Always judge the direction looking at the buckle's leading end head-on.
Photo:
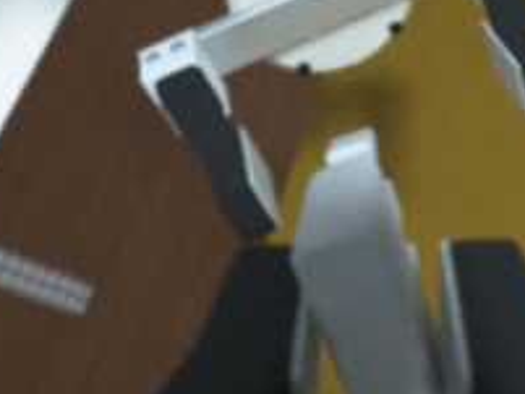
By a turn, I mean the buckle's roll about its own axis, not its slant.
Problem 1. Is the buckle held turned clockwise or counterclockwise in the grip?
Clockwise
